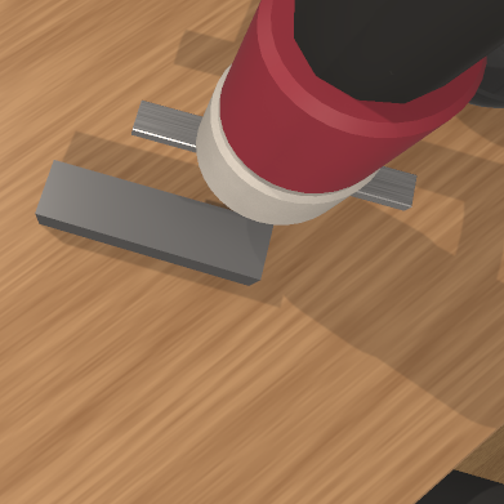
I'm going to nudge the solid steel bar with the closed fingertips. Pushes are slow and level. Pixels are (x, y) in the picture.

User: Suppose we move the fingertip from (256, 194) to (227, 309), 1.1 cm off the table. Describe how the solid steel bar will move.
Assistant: It slides, and turns clockwise by about 40° (seen from above).
